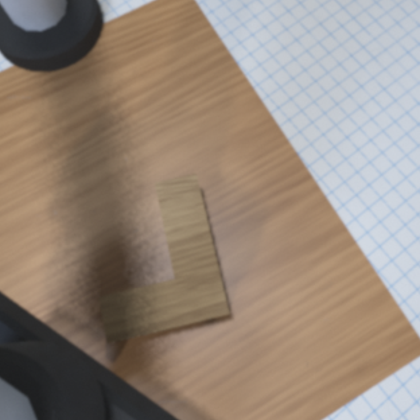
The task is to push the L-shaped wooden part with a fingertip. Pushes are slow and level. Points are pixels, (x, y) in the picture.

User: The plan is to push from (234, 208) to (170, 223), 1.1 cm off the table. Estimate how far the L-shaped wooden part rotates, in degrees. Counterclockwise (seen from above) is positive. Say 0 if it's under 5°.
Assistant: 30
